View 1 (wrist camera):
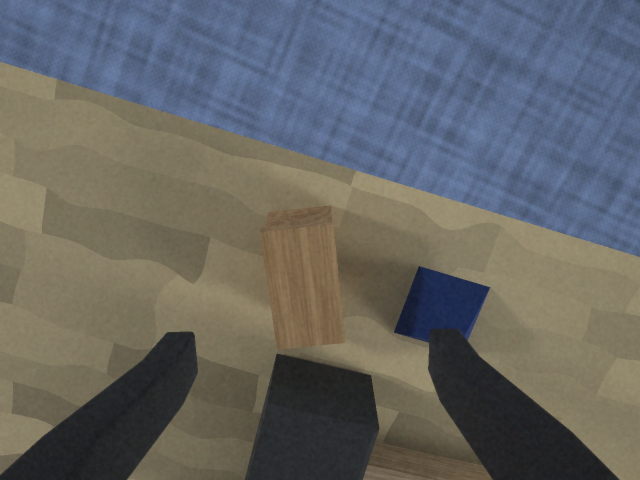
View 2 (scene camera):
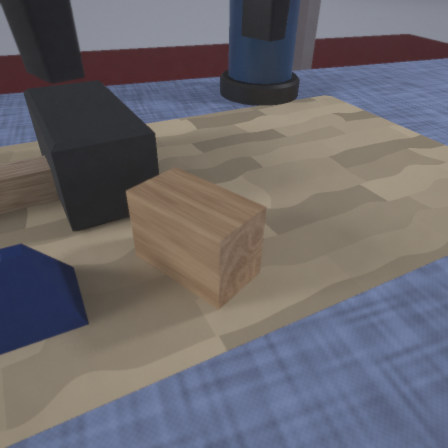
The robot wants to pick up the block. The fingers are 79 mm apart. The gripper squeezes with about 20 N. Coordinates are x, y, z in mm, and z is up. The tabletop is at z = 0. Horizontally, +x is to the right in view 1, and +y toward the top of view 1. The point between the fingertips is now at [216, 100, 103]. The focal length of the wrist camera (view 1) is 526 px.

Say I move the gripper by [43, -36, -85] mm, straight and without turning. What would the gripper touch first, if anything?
The block

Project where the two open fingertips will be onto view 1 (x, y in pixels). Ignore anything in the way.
[322, 337] and [477, 335]

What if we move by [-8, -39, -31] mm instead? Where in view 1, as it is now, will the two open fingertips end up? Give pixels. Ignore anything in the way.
[199, 402] and [389, 400]

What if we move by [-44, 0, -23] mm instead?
[95, 324] and [300, 321]
